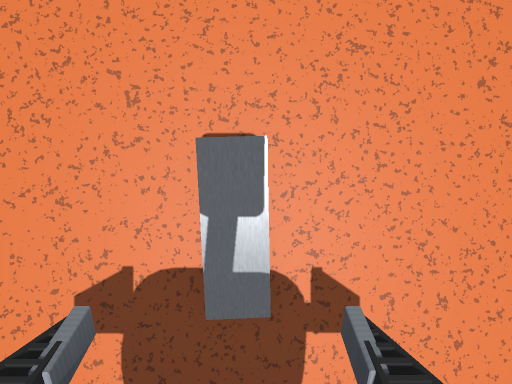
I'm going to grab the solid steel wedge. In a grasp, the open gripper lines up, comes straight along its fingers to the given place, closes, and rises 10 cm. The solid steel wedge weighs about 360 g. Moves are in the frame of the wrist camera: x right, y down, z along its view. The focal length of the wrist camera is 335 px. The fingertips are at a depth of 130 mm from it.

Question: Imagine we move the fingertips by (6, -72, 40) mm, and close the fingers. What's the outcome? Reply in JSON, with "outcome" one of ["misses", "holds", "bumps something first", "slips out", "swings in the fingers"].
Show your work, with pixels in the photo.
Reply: Open fingertips: (143, 145) and (333, 148)
Their height above the table: 19 mm
Way in: clear.
The fingers overlap it by 6 mm from their tips.
Width at the pads: 34 mm
Once gripped, the pads press on it head-on.
Weight: about 360 g
Center of mass: (234, 208)
The pads can hold that.
Answer: {"outcome": "holds"}
